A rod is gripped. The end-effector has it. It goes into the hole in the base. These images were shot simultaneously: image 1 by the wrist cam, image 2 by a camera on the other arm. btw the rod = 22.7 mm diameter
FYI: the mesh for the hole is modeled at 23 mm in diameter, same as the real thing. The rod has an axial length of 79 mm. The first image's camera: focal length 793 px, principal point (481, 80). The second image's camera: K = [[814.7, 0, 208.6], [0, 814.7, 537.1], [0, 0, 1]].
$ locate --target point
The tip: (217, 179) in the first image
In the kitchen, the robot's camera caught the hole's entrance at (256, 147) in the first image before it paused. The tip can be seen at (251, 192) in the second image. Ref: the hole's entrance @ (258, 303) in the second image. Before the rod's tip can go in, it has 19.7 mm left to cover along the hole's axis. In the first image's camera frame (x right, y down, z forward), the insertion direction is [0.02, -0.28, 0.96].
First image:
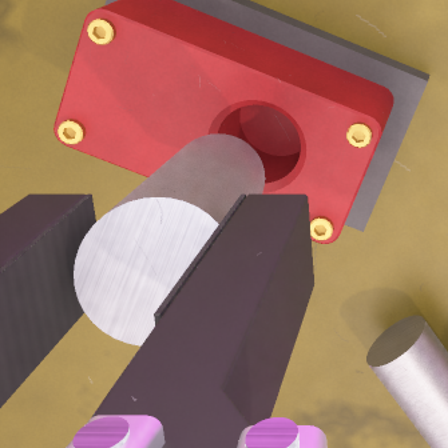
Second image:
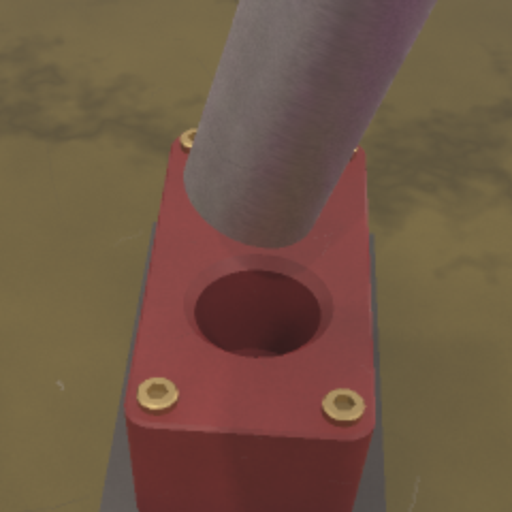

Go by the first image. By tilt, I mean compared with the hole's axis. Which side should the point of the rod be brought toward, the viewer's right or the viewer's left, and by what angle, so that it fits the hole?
The viewer's right, 13°
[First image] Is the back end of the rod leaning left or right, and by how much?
Right, 13°
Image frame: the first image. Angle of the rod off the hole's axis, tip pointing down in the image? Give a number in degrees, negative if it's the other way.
+13
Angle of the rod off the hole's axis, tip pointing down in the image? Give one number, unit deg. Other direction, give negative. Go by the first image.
+13
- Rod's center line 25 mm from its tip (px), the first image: (204, 199)
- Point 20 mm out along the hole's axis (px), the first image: (233, 176)
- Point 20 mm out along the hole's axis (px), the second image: (264, 204)
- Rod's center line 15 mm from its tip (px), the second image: (285, 113)
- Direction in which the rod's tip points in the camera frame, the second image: [-0.29, 0.39, 0.87]
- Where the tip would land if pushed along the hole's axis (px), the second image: (246, 289)
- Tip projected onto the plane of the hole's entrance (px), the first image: (242, 149)
